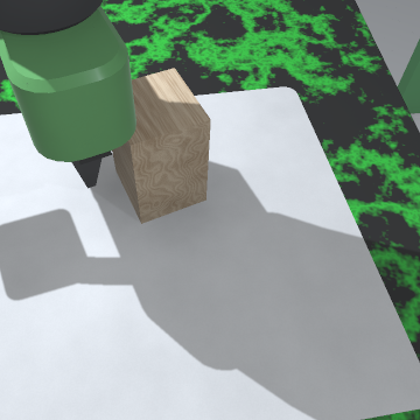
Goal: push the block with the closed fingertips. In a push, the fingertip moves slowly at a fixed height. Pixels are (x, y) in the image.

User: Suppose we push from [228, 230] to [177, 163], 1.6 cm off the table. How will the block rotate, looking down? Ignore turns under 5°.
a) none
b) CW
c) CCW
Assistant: c

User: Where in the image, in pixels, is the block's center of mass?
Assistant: [157, 148]

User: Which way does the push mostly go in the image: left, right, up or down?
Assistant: up
